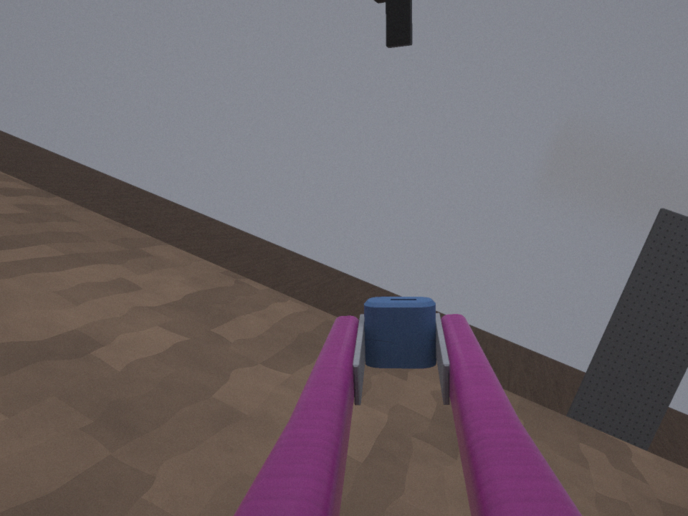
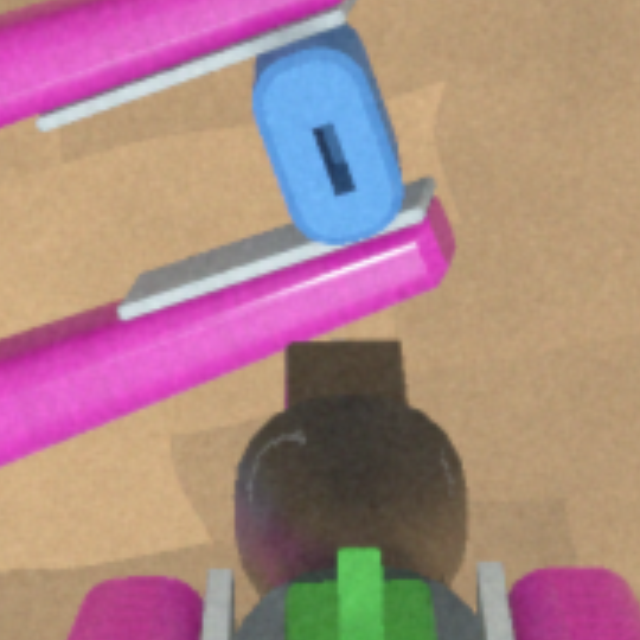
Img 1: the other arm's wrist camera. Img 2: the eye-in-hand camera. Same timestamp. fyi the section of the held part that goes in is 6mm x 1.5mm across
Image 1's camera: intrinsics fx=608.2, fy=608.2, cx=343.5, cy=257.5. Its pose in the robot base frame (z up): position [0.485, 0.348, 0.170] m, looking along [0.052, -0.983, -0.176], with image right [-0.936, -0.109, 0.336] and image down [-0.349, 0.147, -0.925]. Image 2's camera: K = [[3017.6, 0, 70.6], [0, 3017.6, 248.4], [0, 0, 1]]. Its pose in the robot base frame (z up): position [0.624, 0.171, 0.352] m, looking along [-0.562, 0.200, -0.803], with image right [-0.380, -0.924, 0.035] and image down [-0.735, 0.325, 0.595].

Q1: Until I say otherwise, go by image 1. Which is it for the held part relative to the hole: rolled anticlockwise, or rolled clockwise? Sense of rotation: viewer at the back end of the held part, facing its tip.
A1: clockwise
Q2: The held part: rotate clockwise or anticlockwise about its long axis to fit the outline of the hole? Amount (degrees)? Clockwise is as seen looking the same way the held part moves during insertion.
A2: 17 degrees anticlockwise
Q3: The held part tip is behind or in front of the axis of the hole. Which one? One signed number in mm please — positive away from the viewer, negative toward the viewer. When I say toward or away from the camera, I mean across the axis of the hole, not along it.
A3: 0
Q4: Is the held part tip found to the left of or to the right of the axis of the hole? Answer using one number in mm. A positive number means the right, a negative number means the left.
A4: 0
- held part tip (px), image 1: (399, 46)
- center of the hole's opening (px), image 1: (403, 299)
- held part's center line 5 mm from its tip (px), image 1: (399, 24)
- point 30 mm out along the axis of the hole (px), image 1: (401, 177)
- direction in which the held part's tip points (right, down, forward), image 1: [0.02, 0.99, 0.11]
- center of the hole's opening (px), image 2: (334, 159)
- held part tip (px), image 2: (342, 381)
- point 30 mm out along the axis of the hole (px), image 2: (338, 254)
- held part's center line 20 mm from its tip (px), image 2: (349, 487)
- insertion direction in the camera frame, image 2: [0.07, -0.27, 0.96]
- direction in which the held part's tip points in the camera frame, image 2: [0.07, -0.28, 0.96]
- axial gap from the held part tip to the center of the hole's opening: 61 mm
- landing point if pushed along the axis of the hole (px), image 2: (333, 159)
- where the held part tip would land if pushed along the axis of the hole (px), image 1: (403, 299)
